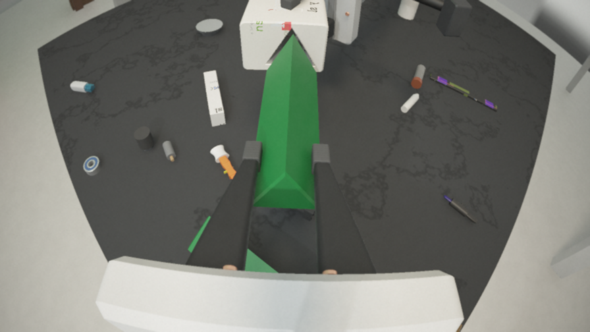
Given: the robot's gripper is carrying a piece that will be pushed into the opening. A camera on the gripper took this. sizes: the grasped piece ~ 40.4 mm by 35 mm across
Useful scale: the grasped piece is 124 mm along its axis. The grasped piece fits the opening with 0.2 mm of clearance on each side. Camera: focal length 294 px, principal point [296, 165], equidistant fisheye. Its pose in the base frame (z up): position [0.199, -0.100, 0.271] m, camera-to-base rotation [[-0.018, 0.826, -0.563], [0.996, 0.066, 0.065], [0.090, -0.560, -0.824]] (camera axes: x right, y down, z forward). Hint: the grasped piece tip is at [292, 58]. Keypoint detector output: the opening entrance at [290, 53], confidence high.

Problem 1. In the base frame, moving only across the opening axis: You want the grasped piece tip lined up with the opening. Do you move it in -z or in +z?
-z

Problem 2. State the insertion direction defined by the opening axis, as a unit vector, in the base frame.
[-1.00, 0.01, -0.02]

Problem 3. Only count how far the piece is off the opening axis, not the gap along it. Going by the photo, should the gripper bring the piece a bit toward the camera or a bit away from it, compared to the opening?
A bit away from the camera, 2 mm.

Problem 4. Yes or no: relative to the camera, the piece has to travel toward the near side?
No

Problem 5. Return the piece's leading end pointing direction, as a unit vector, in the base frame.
[-1.00, 0.01, -0.02]

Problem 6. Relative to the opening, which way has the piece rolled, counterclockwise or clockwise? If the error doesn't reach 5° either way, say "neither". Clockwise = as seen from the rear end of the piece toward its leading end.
neither

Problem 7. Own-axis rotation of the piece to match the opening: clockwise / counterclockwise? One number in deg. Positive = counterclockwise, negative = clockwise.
0

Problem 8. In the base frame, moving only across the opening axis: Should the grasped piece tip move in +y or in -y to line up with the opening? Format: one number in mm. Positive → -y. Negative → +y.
1

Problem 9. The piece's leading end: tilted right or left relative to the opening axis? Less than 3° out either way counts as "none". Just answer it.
none

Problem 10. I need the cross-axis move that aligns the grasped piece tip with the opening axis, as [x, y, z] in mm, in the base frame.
[0.0, -1.2, -2.2]
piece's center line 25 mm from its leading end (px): [291, 77]
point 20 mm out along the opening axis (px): [290, 67]
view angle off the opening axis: 33°
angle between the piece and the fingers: 10°
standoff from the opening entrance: 11 mm
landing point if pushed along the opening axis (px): [292, 51]
